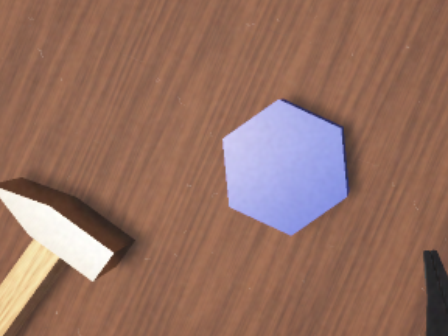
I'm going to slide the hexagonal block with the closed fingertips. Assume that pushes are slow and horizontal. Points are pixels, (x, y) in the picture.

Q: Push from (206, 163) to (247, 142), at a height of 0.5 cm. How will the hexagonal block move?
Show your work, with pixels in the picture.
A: In the picture, it goes mostly right.
The center of mass is at (287, 165).
The push's line passes above the center of mass.
Pushing right, above the center of mass, turns it clockwise.
Answer: It slides, and turns clockwise by about 15° (seen from above).
